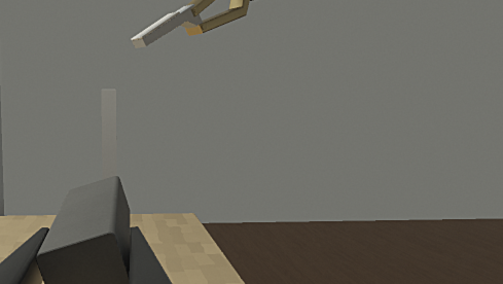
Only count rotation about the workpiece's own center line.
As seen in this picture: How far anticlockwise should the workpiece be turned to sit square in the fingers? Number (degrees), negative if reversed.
-17
